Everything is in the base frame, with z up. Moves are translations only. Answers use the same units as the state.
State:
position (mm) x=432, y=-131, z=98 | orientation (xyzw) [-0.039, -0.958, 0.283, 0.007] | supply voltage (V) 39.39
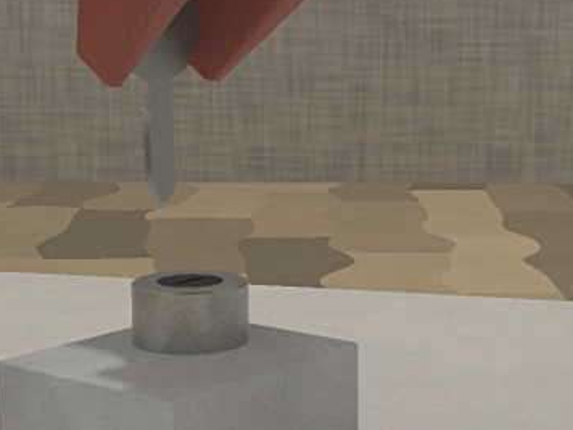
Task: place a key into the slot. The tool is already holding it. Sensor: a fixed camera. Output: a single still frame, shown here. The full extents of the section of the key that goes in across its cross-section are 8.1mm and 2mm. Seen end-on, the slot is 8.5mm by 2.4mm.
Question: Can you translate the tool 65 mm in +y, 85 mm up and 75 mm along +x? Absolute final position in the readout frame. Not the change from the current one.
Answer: x=507, y=-66, z=183
